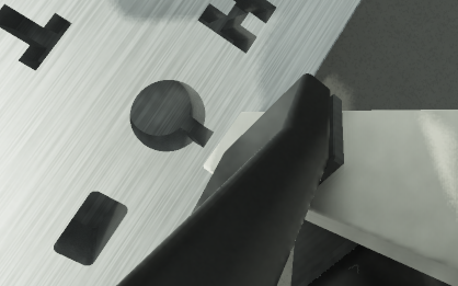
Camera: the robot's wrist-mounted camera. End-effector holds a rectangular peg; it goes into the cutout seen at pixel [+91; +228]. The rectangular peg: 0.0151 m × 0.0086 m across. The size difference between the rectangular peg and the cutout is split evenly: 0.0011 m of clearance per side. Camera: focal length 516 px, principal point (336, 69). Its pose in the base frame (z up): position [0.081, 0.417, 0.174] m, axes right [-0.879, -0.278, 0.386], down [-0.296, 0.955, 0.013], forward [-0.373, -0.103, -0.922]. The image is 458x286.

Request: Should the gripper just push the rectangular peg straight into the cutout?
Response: No. Tilt the rectangular peg's rear end 5° left and 5° down in the image, pivoting on its leading end. Roll it 4° counterclockwise, as seen from its rear end. Move the rectangular peg 31.3 mm left and 22.6 mm down in the image. Then slide it straight in.
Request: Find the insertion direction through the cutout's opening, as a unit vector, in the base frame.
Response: [0.00, 0.00, -1.00]
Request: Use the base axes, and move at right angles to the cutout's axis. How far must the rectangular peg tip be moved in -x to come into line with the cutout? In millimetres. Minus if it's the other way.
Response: -23.0
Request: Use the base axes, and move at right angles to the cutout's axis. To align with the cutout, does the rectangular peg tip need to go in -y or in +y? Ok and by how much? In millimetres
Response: +y, 31.0 mm
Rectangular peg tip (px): (237, 148)
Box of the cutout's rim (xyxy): [50, 188, 130, 268]
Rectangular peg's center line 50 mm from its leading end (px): (340, 170)
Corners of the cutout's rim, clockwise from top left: (92, 188), (130, 208), (90, 268), (50, 249)
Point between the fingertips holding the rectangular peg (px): (318, 157)
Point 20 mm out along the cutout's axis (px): (86, 255)
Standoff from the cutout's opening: 28.2 mm
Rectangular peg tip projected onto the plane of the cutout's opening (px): (216, 132)
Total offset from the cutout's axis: 38.6 mm
